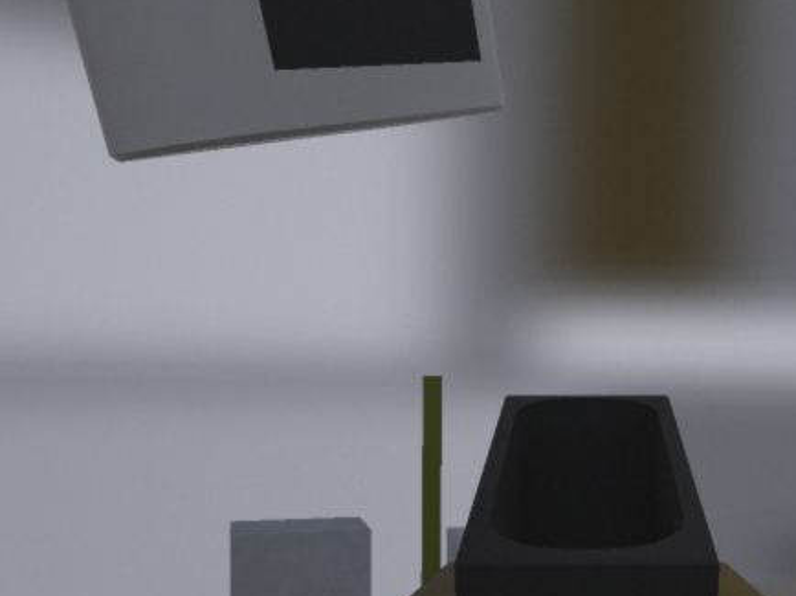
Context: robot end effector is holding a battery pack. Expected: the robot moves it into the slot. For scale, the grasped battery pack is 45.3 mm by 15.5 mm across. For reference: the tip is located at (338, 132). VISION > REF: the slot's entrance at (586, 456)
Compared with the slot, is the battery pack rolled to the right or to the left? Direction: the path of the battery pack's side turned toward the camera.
Left
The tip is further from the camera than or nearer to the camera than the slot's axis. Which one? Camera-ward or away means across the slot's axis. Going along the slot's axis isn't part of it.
Further
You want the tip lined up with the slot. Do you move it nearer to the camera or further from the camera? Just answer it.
Nearer
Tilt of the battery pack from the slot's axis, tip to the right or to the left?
Right
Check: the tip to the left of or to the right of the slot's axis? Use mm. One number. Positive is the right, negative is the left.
-23
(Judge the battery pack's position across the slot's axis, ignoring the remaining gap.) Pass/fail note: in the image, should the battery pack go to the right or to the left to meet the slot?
To the right
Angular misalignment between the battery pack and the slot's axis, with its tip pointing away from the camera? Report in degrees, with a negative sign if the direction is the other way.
0.1
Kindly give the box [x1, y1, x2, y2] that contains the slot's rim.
[490, 397, 682, 549]
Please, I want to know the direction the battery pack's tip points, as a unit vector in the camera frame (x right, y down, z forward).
[0.14, 0.94, 0.31]
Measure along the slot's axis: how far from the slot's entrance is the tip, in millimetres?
32 mm
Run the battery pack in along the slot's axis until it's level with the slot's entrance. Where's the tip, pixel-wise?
(360, 450)
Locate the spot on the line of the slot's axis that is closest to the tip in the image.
(586, 132)
